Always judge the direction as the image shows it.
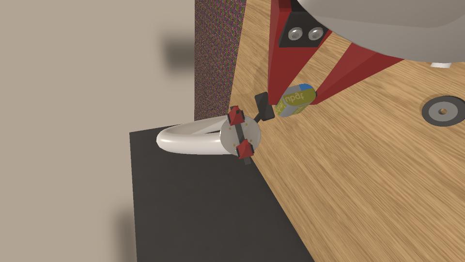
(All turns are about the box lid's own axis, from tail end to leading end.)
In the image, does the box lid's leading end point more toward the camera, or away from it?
Away
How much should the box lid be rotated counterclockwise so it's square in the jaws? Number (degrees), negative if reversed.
-17
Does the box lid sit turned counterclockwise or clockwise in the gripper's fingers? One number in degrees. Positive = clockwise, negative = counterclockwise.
-17
